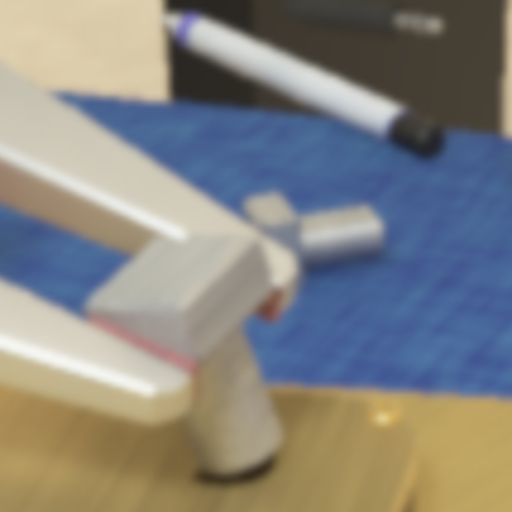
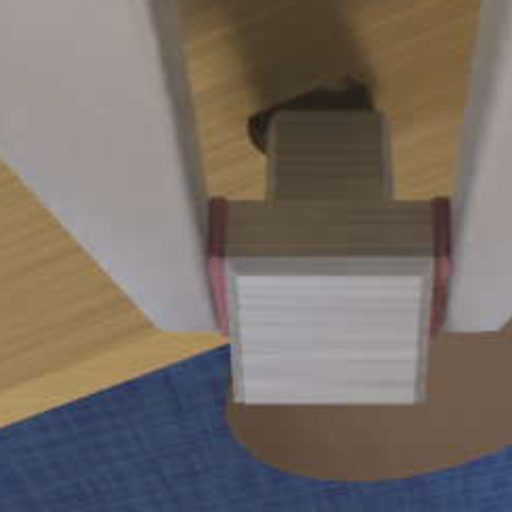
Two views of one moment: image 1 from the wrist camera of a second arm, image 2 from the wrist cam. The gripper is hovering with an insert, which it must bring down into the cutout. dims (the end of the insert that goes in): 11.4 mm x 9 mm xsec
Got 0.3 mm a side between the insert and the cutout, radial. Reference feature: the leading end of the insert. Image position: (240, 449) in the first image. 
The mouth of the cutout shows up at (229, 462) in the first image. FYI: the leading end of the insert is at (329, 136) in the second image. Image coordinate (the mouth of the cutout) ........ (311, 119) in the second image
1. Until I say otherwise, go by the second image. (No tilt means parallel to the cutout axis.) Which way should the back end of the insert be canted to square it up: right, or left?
It should be canted right.
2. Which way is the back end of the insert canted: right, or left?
It's canted left.
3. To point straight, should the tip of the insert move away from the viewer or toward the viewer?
toward
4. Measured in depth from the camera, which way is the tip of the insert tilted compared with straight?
Away from the camera
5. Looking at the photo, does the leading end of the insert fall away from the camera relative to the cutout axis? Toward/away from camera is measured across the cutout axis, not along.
yes
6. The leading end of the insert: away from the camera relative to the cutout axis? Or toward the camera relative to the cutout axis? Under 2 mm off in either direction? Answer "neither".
neither
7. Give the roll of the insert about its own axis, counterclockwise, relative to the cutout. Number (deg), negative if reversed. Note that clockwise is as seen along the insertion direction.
-22
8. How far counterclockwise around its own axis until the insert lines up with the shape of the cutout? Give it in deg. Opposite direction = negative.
22
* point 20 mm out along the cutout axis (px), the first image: (220, 319)
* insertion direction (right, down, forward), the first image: [0.12, 0.81, 0.57]
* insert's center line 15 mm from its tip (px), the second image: (329, 244)
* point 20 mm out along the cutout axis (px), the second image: (351, 296)
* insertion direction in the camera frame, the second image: [-0.18, -0.86, 0.48]
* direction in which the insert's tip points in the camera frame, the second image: [0.00, -0.74, 0.67]
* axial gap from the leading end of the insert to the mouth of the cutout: 0.2 cm
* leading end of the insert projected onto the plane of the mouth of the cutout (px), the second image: (326, 124)
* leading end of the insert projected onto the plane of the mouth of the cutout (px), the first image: (241, 459)
